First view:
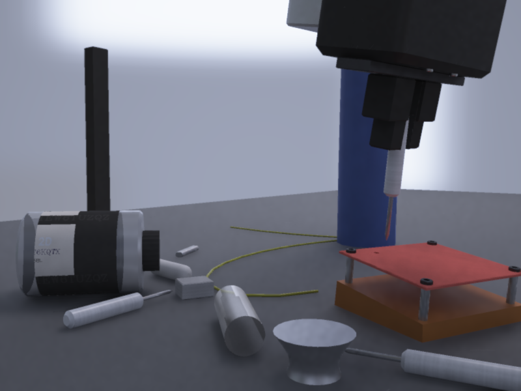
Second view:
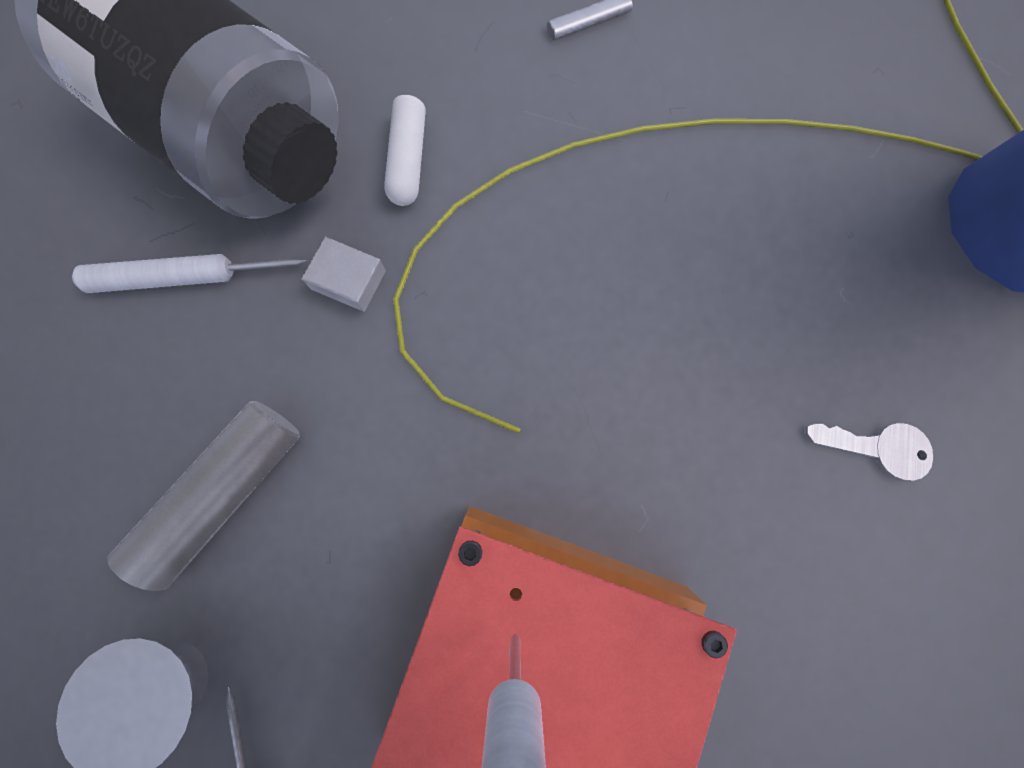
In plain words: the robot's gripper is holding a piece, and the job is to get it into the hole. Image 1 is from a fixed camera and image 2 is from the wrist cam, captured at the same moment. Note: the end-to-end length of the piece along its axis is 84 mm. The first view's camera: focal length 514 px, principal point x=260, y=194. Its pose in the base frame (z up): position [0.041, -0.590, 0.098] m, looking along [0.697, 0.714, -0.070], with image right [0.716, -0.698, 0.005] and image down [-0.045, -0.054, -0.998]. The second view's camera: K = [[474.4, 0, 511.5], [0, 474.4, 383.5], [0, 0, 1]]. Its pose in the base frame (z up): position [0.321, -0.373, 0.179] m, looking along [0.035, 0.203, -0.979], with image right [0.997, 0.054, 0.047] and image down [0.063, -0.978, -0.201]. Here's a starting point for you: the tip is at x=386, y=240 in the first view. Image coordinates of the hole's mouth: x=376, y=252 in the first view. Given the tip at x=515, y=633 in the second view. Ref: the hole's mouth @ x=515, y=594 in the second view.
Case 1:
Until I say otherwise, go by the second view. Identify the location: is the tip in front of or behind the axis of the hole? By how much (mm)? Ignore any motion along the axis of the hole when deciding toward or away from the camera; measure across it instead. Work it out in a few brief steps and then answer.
The second view: tip at x=515, y=633, hole at x=515, y=594
The first view: tip at x=386, y=240, hole at x=376, y=252
Let g be the gap along the axis, d the offset away from the second view's camera, and s the offset to the right in the second view
s ≈ -0.8 mm
In the second view it looks 9.2 mm out along the axis: 0.3 g + 0.95 d + 0.01 s = 9.2
In the first view it looks 8.7 mm out along the axis: 0.97 g - 0.1 d + 0.22 s = 8.7
Solving: g = 9.8 mm, d = 6.6 mm
So: 6.6 mm behind

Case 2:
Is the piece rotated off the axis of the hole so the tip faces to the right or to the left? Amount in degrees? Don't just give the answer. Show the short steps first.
Tip at x=515, y=633
30 mm back along its center line: x=514, y=702
If it were straight, that would be at x=518, y=695
The difference has a component of 4.7 px to the left
At about 5.09 px/mm, that's 4.7 / 5.09 = 0.9 mm
Its back end leans asin(0.9 / 30) = 2° that way, so its tip points to the right
So: 2 degrees right

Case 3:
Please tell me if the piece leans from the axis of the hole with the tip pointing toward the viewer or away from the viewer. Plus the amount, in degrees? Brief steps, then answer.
If it were straight, the piece would be seen about 21° from end-on
It's seen about 24° from end-on
Its back end leans 24 - 21 = 3° away from the viewer, so its tip points toward the viewer
So: 3 degrees toward
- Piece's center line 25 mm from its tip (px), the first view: x=390, y=202
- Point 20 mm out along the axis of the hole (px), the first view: x=378, y=223
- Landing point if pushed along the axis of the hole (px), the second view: x=514, y=619
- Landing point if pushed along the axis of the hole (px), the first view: x=385, y=255

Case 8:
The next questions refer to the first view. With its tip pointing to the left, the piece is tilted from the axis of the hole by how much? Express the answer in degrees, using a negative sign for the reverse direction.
1

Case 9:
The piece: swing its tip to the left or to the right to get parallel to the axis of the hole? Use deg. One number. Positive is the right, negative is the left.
1
